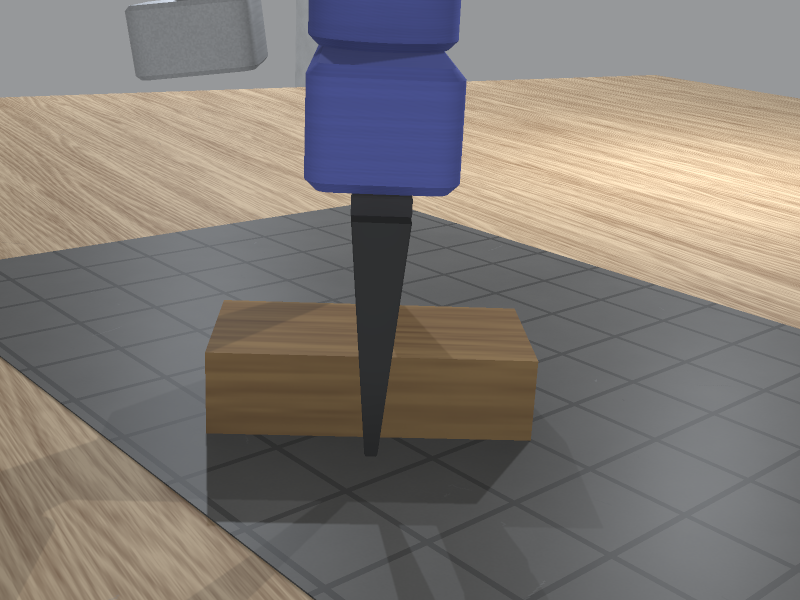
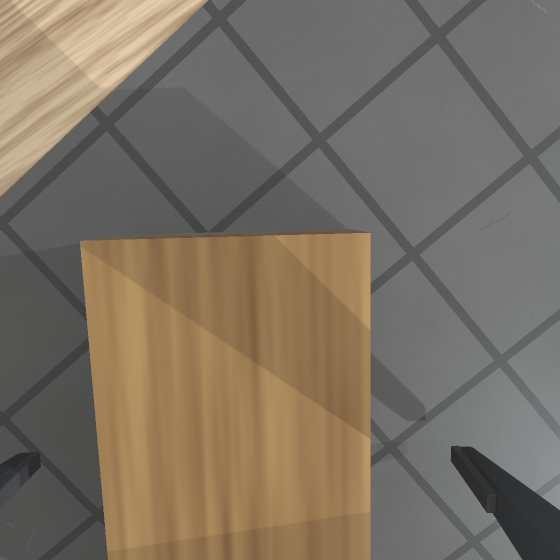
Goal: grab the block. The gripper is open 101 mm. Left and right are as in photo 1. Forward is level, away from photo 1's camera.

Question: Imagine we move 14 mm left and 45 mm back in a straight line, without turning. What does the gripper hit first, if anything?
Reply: The block
